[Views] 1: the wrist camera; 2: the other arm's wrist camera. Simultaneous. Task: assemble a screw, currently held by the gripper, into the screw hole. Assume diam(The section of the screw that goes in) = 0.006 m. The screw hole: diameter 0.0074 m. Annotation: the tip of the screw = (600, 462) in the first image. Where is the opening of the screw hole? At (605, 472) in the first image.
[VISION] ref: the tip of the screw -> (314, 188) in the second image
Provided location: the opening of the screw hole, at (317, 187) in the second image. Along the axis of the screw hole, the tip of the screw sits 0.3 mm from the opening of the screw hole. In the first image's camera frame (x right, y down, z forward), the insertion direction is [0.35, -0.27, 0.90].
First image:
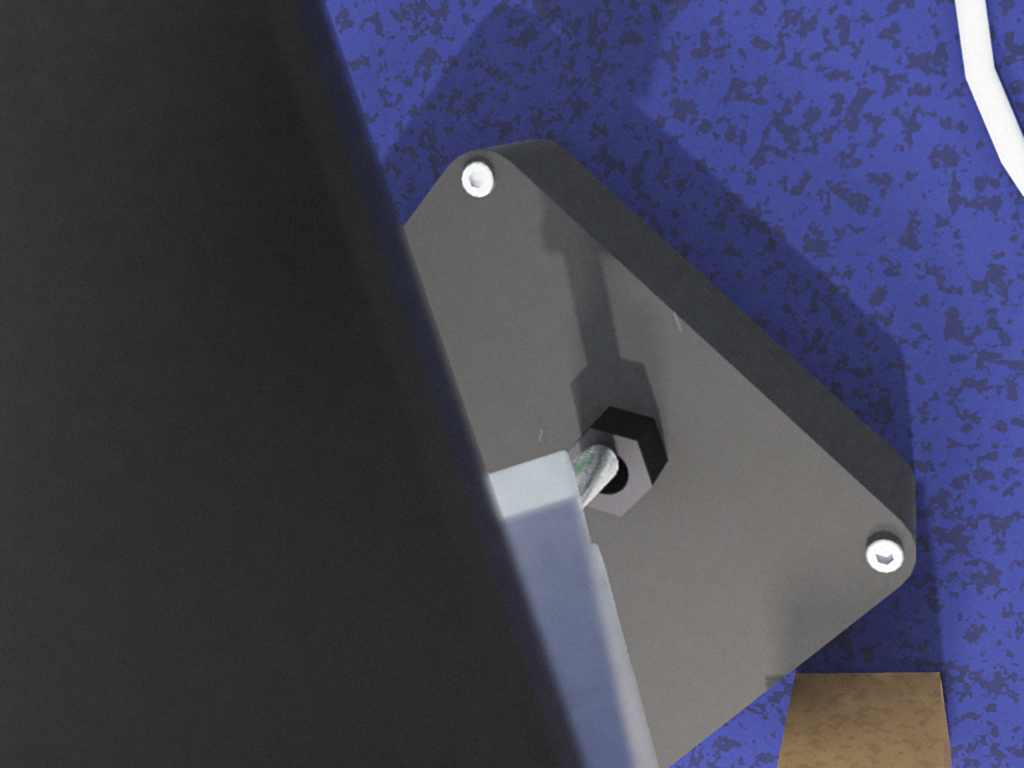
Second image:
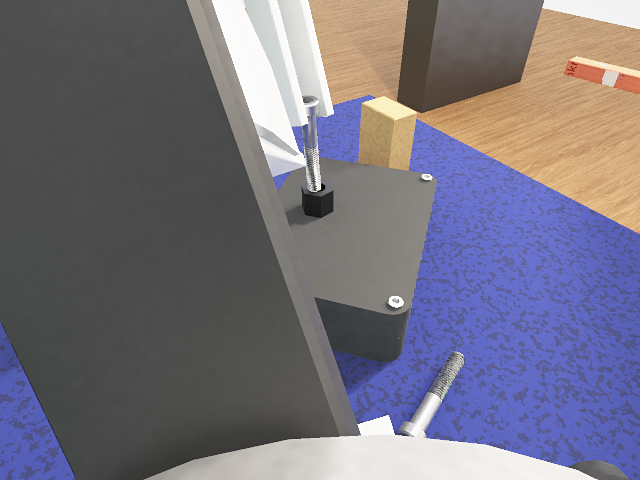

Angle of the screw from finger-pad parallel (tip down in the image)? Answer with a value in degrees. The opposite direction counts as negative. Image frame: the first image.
4
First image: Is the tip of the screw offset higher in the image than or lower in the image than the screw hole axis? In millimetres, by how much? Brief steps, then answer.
Tip at (600, 462), screw hole at (605, 472)
Gap along the axis ≈ 0.3 mm
Pushed straight in, it lands at (600, 461)
Its miss has a component of 10.2 px up in the image
Scale that way ≈ 6.0 px/mm
Offset = 10.2 / 6.0 = 1.7 mm
Answer: 1.7 mm higher
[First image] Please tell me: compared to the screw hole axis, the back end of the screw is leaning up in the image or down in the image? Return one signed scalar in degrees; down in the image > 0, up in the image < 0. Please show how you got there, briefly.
Tip at (600, 462)
10 mm back along its center line: (580, 481)
If it were straight, that would be at (581, 485)
The difference has a component of 4.4 px up in the image
At about 6.34 px/mm, that's 4.4 / 6.34 = 0.7 mm
Its back end leans asin(0.7 / 10) = 4° that way, so its tip points down in the image
Answer: -4
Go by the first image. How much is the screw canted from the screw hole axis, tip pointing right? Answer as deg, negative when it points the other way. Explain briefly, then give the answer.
Tip at (600, 462)
10 mm back along its center line: (580, 481)
If it were straight, that would be at (581, 485)
The difference has a component of 1.4 px left
At about 6.62 px/mm, that's 1.4 / 6.62 = 0.2 mm
Its back end leans asin(0.2 / 10) = 1° that way, so its tip points right
Answer: 1
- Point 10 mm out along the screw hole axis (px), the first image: (587, 496)
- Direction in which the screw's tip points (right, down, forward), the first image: [0.37, -0.20, 0.91]
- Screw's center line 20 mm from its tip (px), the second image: (311, 148)
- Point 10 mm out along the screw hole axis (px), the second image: (317, 167)
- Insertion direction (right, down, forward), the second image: [0.01, 0.76, 0.65]
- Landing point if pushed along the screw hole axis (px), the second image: (314, 188)
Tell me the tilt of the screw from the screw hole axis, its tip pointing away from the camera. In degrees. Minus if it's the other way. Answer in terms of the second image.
3
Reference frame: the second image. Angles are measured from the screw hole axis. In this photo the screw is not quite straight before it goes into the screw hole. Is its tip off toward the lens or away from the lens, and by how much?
Away from the lens, 3°
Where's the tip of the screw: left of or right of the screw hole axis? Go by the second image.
Left
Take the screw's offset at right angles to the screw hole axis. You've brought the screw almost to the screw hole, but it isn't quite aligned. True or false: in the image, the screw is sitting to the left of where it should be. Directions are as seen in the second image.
True
